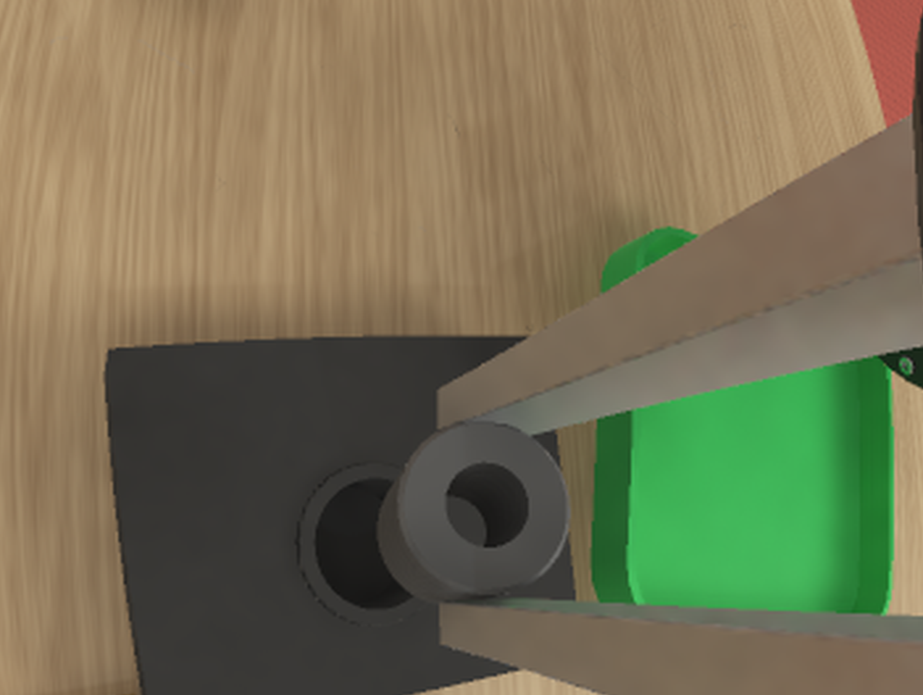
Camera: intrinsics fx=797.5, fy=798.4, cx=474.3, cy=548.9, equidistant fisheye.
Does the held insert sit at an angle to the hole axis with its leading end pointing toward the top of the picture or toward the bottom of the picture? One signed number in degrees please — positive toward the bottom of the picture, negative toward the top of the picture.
+8

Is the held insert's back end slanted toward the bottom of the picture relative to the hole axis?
No

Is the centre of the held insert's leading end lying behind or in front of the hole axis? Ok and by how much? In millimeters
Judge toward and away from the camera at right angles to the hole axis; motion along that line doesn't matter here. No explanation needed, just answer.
Behind, 2 mm

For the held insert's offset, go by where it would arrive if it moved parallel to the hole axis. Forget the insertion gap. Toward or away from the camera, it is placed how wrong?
Too far away from the camera

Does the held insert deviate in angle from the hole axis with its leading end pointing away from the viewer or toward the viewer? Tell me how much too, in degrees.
Away, 14°

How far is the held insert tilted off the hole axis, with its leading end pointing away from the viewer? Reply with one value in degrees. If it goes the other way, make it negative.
+14

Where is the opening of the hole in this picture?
(377, 543)

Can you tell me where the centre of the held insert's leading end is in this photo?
(451, 531)

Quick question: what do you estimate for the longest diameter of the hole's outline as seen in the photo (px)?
132 px

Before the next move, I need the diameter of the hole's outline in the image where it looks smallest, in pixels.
122 px

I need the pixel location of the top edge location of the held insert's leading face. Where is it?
(443, 459)

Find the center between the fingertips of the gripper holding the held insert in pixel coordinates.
(479, 516)

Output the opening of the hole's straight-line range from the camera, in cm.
16.0 cm

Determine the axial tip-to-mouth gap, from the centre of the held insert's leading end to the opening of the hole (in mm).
29 mm

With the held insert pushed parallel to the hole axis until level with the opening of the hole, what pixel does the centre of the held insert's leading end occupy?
(388, 537)

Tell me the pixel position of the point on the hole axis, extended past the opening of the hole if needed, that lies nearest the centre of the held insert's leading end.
(439, 539)
